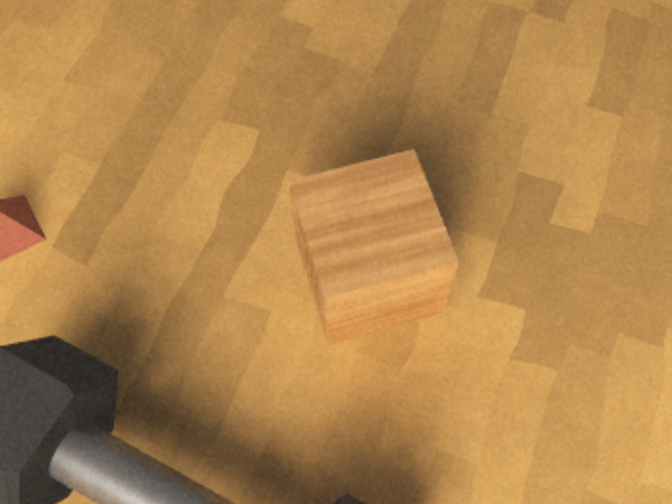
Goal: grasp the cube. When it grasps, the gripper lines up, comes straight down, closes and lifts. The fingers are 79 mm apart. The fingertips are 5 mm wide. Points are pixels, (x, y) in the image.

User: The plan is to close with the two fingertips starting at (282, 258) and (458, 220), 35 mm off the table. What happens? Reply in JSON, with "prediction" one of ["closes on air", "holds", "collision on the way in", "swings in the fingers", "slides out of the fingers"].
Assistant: {"prediction": "holds"}
